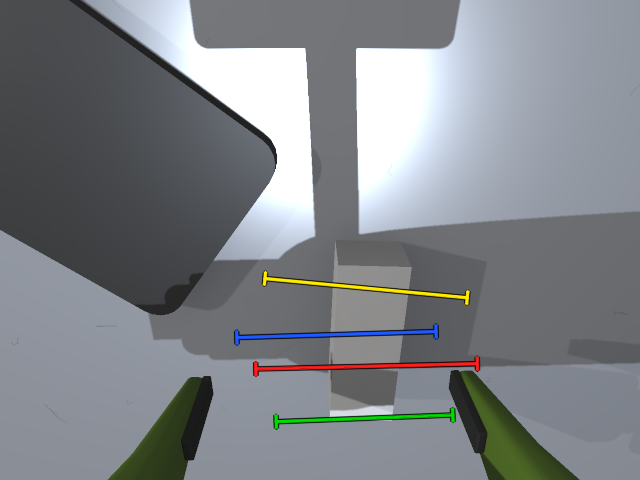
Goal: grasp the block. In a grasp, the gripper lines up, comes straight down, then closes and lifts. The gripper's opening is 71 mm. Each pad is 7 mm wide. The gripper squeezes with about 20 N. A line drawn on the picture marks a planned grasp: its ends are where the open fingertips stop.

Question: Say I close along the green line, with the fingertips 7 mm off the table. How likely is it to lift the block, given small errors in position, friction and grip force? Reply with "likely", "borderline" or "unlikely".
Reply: unlikely
